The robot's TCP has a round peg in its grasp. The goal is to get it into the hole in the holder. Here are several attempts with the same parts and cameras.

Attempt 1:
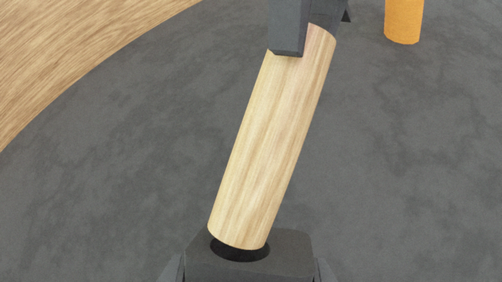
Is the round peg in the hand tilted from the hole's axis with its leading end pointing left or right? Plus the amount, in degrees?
Left, 14°

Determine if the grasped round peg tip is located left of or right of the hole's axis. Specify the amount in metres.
Left, 0.002 m

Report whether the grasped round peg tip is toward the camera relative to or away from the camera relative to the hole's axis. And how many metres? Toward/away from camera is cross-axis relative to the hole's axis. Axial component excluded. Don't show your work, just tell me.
Away, 0.001 m

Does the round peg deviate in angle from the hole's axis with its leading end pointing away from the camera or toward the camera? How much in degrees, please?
Toward, 1°
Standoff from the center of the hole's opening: 0.006 m

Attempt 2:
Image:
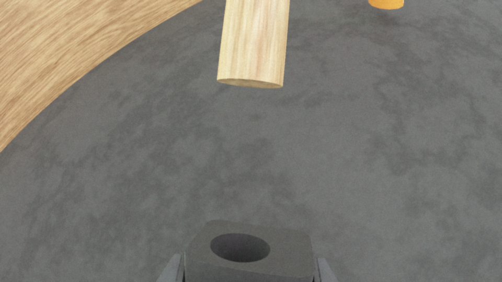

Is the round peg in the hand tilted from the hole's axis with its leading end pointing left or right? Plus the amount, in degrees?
0°

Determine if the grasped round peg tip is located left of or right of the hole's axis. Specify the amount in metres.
Left, 0.002 m

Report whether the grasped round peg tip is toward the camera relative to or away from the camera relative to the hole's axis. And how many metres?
Away, 0.001 m

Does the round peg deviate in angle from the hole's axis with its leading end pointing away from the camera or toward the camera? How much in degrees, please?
0°
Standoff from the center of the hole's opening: 0.065 m

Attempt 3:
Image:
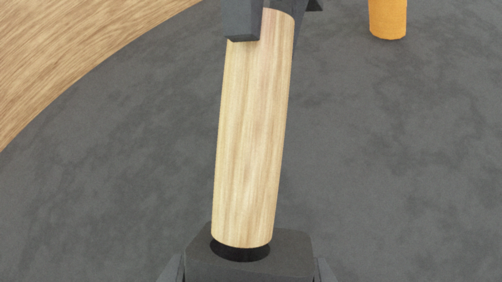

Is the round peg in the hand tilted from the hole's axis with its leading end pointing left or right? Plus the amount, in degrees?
0°

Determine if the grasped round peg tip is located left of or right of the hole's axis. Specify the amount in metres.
0.000 m

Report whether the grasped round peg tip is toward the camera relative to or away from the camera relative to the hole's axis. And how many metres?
0.000 m

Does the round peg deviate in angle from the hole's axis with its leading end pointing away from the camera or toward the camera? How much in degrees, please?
0°
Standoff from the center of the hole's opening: 0.006 m

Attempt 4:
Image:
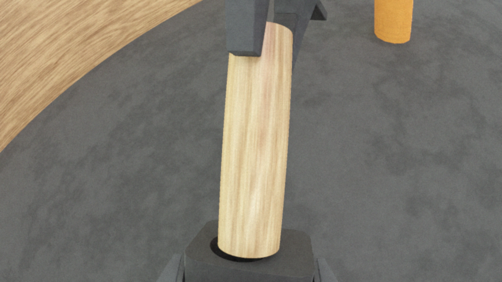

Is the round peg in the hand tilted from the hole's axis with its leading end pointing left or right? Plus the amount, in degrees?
Right, 2°

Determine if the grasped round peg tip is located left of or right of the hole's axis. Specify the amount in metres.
Right, 0.003 m

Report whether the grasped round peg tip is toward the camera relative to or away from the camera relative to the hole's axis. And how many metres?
Toward, 0.003 m

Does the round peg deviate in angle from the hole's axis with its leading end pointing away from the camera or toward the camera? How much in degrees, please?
Toward, 6°
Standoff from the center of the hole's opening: 0.002 m

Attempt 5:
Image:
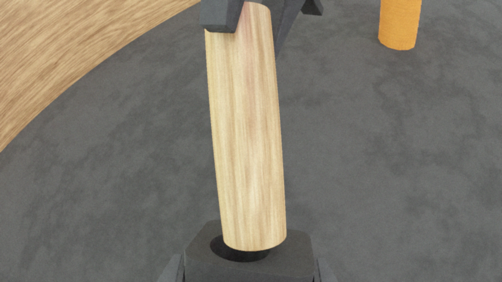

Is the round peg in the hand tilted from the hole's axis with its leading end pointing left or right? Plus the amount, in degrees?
Right, 10°

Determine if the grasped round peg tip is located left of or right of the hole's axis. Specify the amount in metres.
Right, 0.005 m

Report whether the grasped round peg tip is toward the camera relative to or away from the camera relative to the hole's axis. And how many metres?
Toward, 0.003 m

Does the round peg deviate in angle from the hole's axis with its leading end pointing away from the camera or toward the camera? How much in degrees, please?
0°
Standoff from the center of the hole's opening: 0.007 m

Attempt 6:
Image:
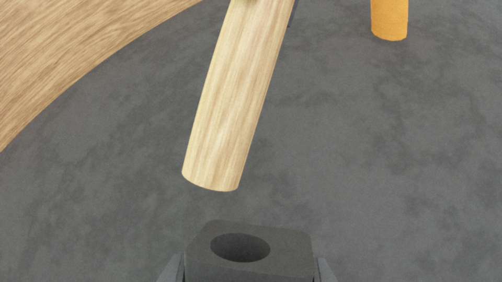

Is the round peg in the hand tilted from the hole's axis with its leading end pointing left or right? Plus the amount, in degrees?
Left, 11°

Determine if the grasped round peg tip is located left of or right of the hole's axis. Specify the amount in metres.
Left, 0.015 m

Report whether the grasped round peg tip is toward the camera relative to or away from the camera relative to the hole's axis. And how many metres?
Away, 0.011 m

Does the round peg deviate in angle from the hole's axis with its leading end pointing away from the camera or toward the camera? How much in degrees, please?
Away, 5°
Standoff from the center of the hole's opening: 0.026 m

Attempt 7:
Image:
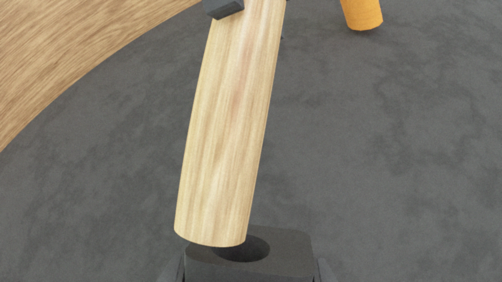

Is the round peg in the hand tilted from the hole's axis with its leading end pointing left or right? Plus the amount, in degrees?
Left, 5°

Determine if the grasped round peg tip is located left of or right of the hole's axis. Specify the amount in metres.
Left, 0.012 m

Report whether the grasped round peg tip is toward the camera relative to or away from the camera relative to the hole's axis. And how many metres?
Toward, 0.015 m

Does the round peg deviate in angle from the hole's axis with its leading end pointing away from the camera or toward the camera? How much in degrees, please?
Toward, 7°
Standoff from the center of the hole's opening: 0.013 m

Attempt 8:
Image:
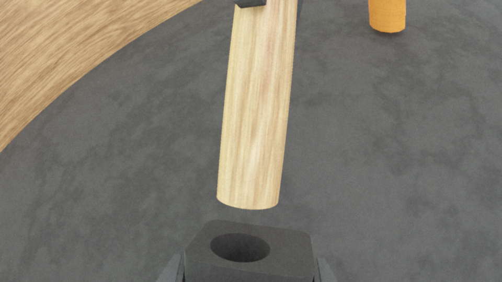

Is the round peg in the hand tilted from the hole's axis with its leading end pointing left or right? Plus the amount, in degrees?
0°

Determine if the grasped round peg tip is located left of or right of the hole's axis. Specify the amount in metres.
Right, 0.001 m

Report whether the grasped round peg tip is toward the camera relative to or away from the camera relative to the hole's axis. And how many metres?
Away, 0.003 m

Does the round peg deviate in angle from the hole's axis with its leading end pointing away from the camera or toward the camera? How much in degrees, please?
0°
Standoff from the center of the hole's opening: 0.021 m
